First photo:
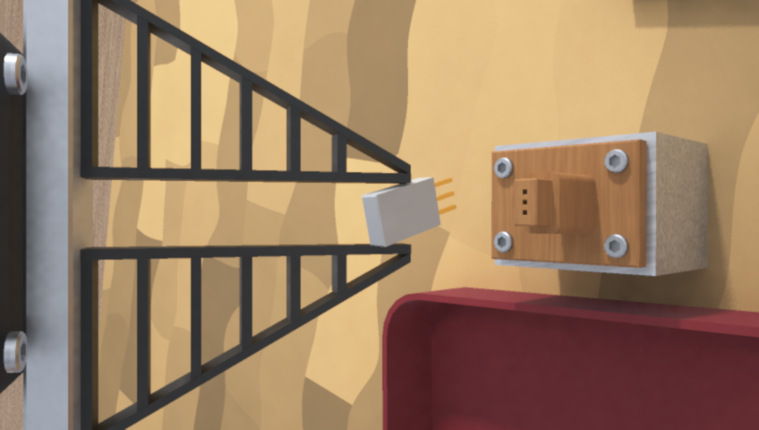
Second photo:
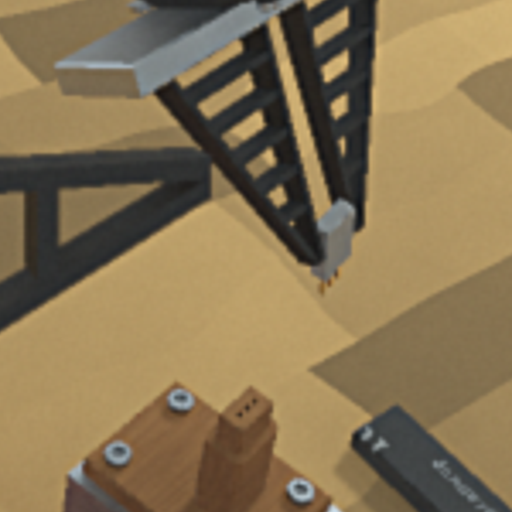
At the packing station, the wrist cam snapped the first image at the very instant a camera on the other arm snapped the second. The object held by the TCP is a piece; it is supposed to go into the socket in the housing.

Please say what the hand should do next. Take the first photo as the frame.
Tilt the piece's tail end 14° up in the image, pivoting on its leading end. Shift the piece 1.4 mm down in the image and 12.0 mm away from the camera. Then push it straight in.
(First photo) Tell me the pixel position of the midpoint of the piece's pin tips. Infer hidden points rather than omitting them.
(452, 193)
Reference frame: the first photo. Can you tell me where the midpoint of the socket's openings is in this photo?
(524, 202)
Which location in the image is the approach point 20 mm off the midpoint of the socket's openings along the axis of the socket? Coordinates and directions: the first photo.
(476, 200)
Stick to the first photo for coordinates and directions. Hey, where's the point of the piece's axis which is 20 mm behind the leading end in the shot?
(379, 219)
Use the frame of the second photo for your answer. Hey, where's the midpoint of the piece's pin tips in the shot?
(329, 285)
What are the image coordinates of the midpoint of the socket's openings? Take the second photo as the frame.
(247, 407)
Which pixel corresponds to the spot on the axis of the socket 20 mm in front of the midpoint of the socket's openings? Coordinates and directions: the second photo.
(261, 340)
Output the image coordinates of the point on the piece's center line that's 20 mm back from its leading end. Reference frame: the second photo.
(333, 221)
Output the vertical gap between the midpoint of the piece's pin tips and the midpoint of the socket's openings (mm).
43.7 mm
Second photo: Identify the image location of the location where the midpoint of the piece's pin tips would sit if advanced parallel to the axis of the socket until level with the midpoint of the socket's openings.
(294, 438)
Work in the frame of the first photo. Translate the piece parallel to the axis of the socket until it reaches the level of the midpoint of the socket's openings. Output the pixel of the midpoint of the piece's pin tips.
(569, 198)
